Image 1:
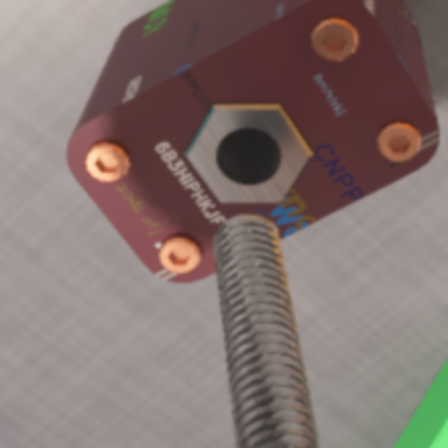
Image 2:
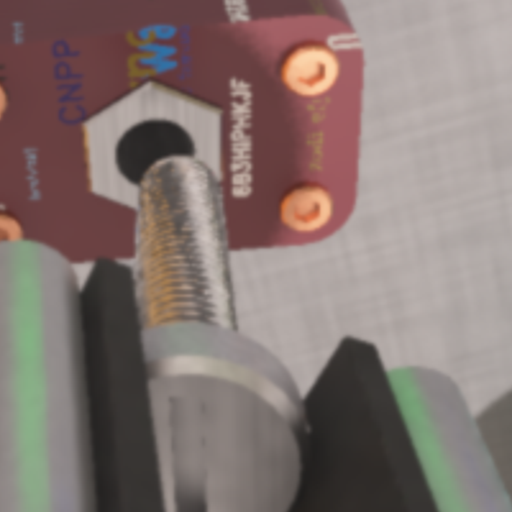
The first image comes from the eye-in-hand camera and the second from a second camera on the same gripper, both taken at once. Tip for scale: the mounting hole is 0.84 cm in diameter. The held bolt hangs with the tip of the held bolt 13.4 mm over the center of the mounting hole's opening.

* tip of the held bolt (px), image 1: [245, 238]
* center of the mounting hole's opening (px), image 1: [248, 156]
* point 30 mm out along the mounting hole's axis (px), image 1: [229, 296]
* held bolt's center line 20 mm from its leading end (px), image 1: [265, 363]
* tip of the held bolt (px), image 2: [179, 193]
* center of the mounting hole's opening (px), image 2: [154, 154]
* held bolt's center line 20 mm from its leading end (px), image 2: [182, 279]
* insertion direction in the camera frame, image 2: [0.03, -0.59, 0.80]
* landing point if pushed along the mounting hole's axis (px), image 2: [167, 125]
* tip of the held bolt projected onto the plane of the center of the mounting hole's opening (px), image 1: [252, 181]

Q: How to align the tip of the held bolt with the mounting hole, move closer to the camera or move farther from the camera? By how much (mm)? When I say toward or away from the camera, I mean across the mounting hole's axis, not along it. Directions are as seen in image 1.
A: 3.5 mm closer

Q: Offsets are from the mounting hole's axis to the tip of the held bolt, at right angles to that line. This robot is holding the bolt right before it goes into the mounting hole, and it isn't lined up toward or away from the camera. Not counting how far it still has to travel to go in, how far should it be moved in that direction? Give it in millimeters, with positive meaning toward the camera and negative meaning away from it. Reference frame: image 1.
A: +3.5 mm

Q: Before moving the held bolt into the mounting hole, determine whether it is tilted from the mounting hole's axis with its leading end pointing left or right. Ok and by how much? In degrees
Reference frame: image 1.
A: 10 degrees left

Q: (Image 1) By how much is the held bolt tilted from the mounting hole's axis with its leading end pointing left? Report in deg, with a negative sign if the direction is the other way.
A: 10

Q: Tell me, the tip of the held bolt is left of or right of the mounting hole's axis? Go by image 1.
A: right

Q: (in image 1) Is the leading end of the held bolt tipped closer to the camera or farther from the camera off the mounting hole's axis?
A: closer

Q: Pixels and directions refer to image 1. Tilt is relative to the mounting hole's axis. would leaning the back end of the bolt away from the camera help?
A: no
